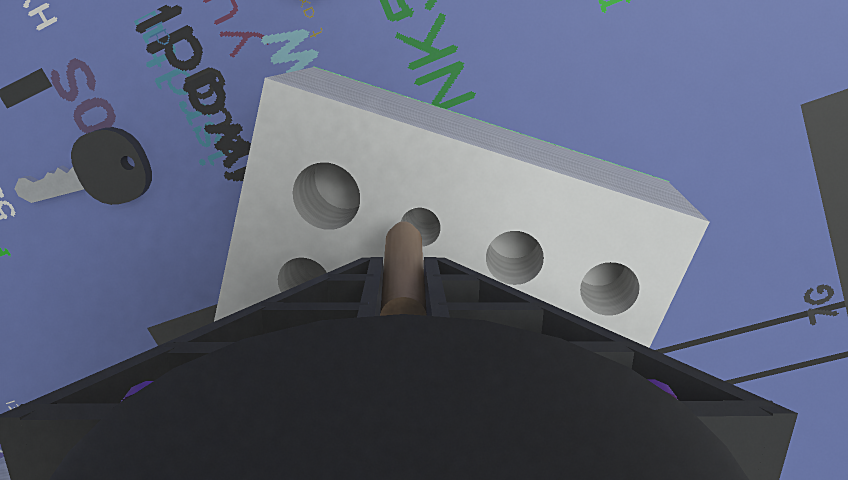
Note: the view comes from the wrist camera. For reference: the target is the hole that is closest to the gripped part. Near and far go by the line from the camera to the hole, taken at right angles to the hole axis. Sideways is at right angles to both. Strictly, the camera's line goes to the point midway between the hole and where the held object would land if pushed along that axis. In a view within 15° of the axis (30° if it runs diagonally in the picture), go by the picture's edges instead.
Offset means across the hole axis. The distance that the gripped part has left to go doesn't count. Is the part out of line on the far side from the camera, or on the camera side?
On the camera side, 1 mm.

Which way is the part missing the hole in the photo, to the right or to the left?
It's missing it to the left.

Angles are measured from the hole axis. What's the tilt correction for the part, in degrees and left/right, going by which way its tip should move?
9° right
